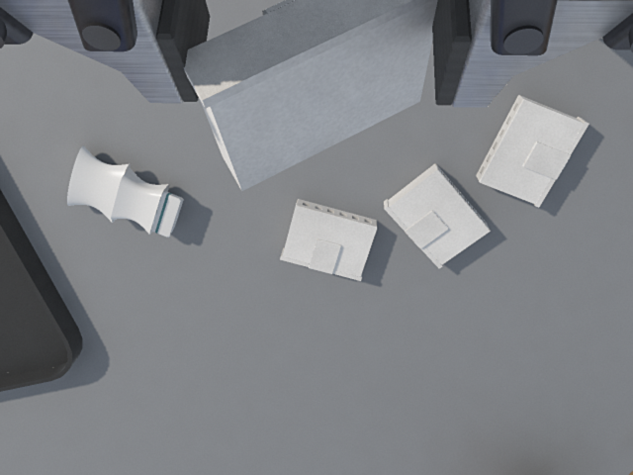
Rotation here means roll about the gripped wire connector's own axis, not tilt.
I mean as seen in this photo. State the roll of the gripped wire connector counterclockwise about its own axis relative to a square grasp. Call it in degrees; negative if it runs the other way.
31
